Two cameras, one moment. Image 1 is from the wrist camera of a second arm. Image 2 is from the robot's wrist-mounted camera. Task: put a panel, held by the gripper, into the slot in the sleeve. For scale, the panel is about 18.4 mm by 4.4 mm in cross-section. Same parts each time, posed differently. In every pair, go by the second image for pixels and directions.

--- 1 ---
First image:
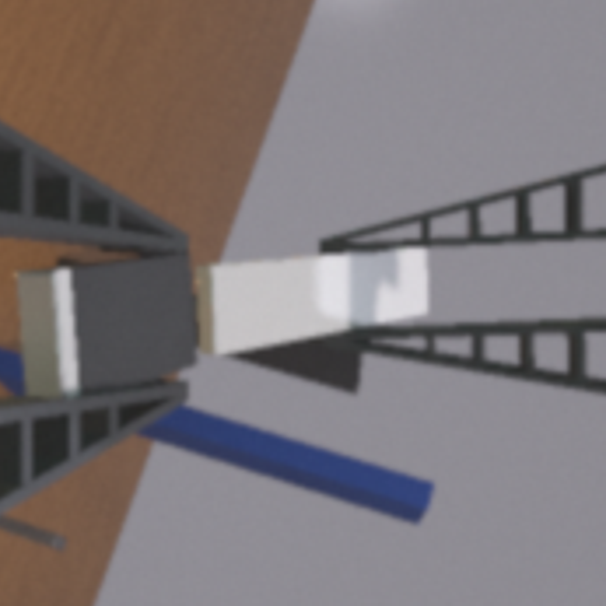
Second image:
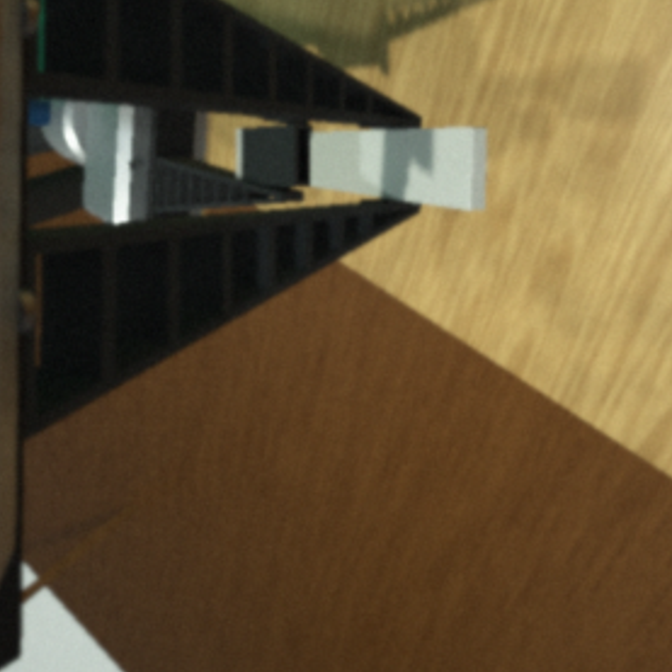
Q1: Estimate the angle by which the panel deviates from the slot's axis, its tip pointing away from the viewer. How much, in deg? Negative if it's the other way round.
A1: 11
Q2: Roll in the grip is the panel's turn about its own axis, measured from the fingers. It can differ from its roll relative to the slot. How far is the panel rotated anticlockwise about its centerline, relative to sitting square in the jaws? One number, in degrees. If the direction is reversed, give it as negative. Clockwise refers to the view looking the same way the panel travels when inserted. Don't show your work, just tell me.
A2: 0
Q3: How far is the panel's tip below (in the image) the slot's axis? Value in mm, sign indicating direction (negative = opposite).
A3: 1
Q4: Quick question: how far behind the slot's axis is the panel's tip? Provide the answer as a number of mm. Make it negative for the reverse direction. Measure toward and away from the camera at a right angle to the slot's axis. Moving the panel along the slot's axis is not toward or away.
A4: -1
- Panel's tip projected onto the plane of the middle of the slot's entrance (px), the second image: (301, 159)

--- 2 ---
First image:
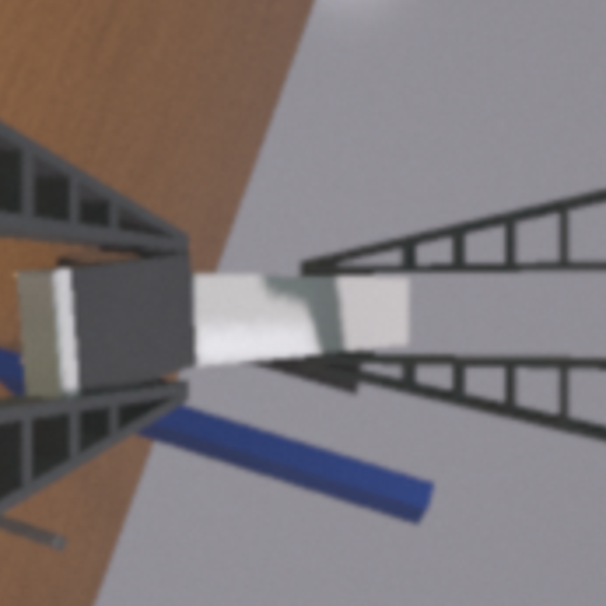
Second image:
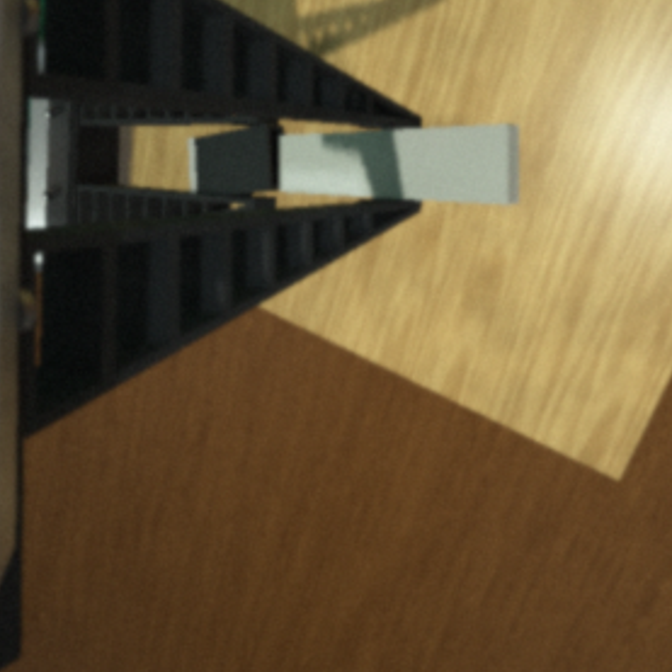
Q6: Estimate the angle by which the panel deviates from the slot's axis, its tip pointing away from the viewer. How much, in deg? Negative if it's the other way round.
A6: 10
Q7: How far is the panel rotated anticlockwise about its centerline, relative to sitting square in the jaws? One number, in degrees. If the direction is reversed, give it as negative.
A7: 0
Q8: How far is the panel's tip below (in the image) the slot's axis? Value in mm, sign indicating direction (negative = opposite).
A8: 3
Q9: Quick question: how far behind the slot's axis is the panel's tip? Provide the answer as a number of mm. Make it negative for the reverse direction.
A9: 0
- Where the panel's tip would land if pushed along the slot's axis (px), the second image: (278, 164)
